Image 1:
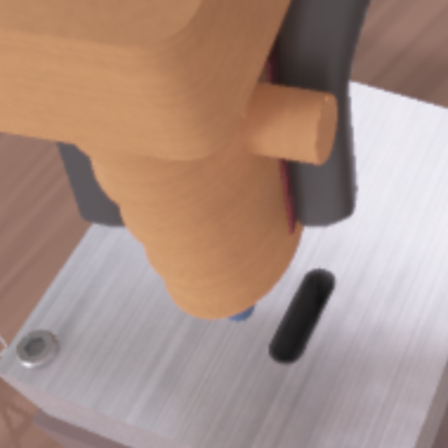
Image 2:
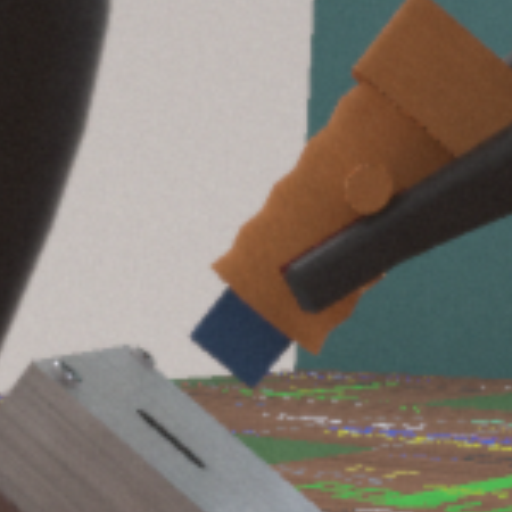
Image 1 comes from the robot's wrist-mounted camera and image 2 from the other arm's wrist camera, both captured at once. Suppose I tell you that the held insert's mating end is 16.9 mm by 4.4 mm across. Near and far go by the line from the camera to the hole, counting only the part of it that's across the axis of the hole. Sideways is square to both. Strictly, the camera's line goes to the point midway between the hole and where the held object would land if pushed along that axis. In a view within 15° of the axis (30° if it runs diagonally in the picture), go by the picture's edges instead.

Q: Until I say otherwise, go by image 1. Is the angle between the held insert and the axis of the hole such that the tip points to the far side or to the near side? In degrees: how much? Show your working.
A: Tip at (252, 273)
50 mm back along its center line: (159, 52)
If it were straight, that would be at (159, 53)
The difference has a component of 1.4 px to the far side
At about 6.99 px/mm, that's 1.4 / 6.99 = 0.2 mm
Its tail end leans asin(0.2 / 50) = 0° that way
So: 0°
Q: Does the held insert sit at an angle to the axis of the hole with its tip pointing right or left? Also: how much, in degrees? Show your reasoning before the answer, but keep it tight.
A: Tip at (252, 273)
50 mm back along its center line: (159, 52)
If it were straight, that would be at (159, 53)
The difference has a component of 0.8 px right
At about 9.94 px/mm, that's 0.8 / 9.94 = 0.1 mm
Its tail end leans asin(0.1 / 50) = 0° that way
So: 0°
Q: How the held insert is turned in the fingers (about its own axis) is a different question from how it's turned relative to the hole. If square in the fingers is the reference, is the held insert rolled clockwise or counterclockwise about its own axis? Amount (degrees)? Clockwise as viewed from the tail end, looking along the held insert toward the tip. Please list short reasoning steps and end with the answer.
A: Across its tip, its midline runs from (239, 271) to (266, 275)
Square in the fingers, that would run from (239, 273) to (266, 273)
So it's rolled about 11° clockwise
So: 11° clockwise
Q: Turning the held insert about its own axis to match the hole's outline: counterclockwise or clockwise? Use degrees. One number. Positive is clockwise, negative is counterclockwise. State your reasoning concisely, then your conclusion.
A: Across its tip, its midline runs from (239, 271) to (266, 275)
Matched to the hole, that would run from (240, 269) to (265, 277)
So it's rolled about 9° counterclockwise
So: 9
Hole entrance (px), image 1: (303, 314)
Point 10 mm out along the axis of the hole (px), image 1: (294, 289)
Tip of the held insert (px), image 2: (221, 362)
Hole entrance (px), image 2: (171, 438)
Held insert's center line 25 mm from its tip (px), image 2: (306, 258)
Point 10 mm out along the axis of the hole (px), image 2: (203, 400)
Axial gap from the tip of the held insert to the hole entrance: 17.0 mm
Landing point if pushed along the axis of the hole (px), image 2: (167, 428)
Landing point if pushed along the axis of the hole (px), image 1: (272, 318)
